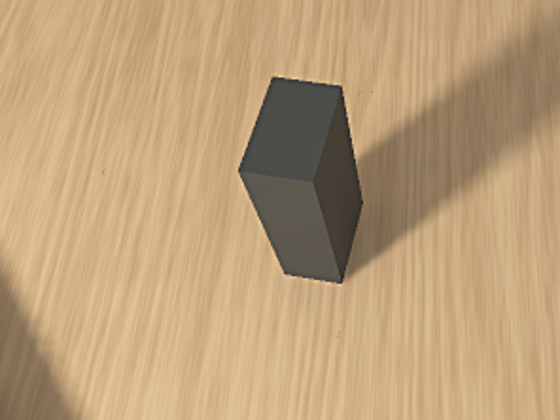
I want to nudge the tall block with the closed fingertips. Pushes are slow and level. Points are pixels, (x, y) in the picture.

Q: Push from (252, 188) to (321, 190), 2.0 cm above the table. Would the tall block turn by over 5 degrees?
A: Yes

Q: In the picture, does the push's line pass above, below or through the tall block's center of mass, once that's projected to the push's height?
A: Above it

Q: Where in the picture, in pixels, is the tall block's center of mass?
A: (310, 189)

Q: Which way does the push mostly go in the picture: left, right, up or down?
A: right
